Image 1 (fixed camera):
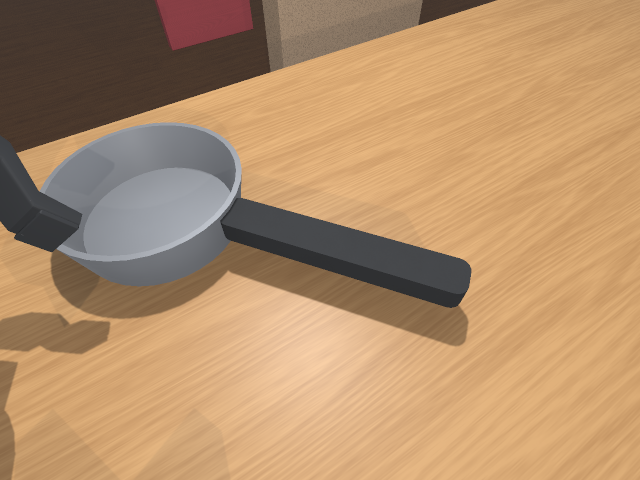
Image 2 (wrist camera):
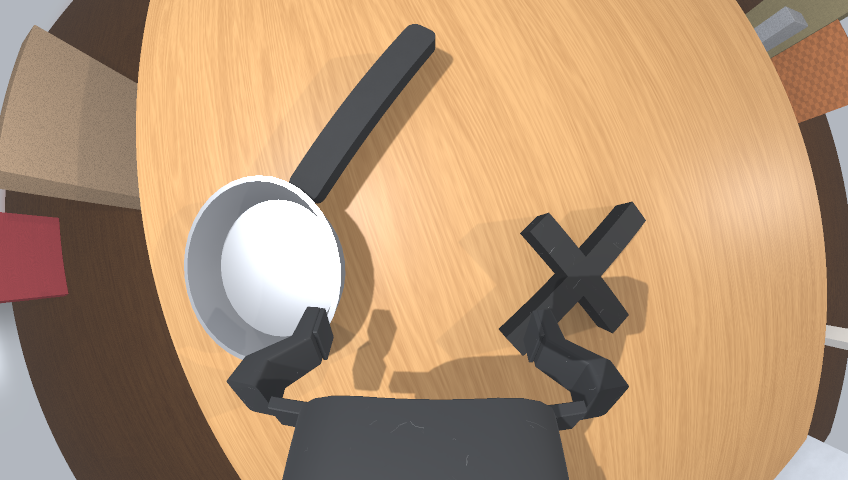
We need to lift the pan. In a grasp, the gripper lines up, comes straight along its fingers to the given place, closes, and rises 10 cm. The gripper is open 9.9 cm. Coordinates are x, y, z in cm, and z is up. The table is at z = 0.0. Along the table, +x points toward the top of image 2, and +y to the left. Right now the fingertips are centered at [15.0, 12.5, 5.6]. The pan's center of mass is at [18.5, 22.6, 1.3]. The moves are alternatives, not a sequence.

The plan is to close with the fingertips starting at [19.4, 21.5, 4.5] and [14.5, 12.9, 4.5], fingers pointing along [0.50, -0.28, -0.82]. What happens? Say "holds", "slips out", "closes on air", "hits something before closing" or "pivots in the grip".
closes on air

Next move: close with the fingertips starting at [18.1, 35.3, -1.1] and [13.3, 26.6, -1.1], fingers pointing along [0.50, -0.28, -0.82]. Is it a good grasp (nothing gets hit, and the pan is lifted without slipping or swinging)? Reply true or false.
false

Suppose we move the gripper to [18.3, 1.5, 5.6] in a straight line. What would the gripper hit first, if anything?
Nothing

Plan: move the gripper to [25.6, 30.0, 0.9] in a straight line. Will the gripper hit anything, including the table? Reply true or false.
true

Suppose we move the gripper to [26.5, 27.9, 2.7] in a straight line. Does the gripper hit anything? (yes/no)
yes
